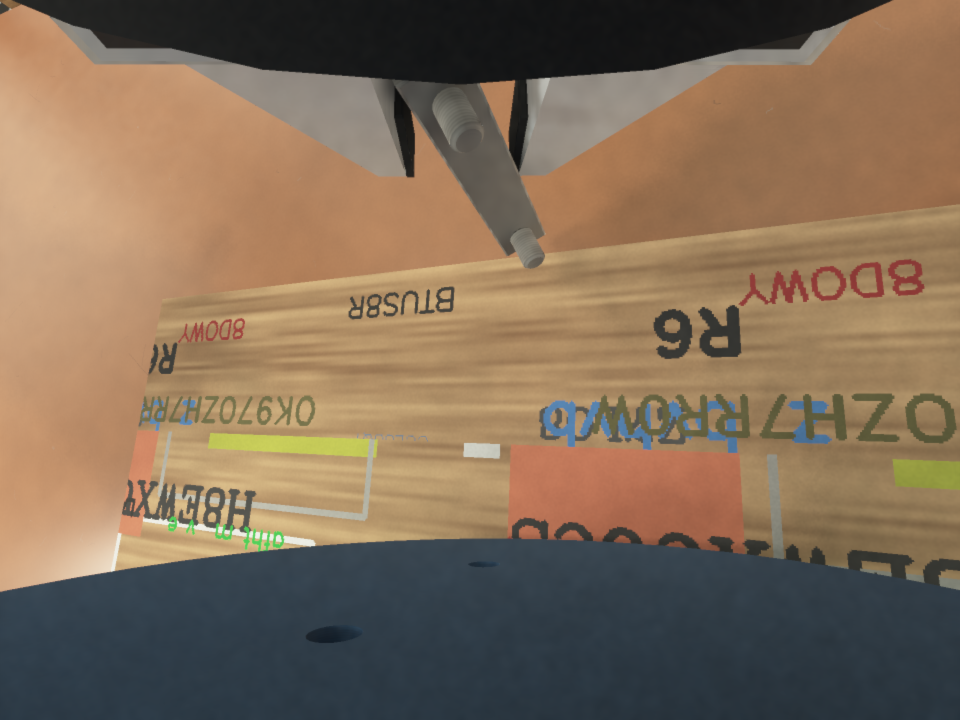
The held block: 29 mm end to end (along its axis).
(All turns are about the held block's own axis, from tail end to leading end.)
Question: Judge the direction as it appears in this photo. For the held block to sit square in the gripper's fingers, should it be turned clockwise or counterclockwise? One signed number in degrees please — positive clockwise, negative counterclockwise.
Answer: +22
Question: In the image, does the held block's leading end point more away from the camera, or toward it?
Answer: toward
